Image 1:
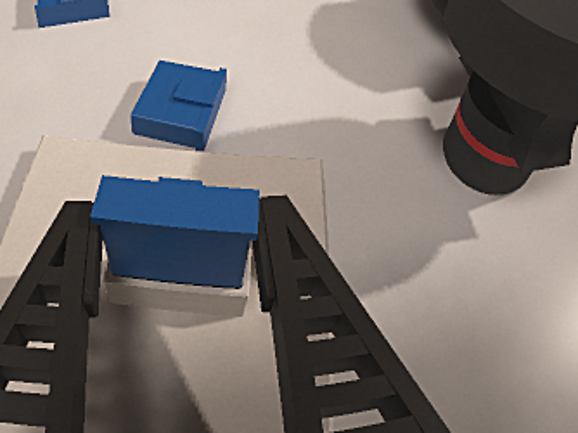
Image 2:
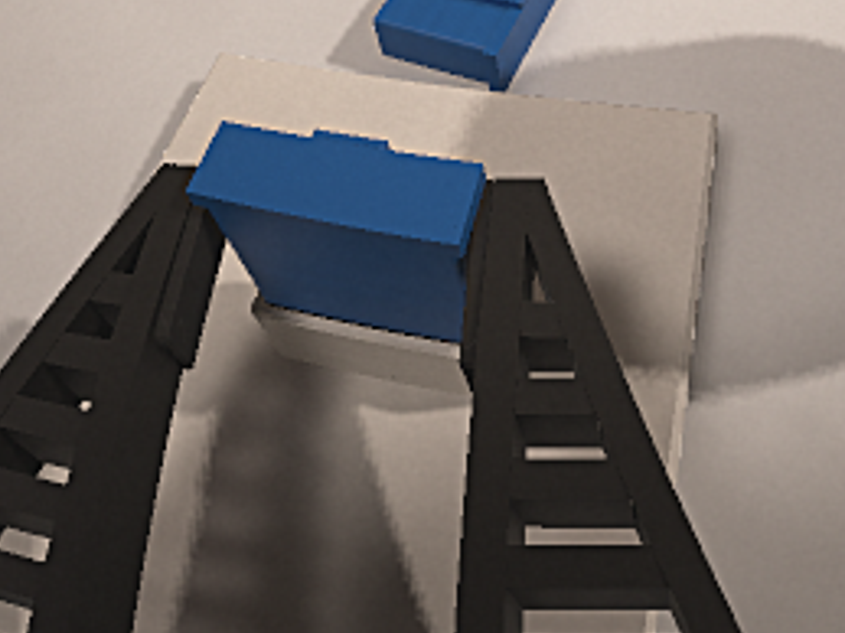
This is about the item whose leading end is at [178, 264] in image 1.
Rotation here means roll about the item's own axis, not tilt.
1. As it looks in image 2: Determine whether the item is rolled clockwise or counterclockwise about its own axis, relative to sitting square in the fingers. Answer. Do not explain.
Clockwise
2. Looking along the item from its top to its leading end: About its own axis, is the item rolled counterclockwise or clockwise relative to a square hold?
Clockwise
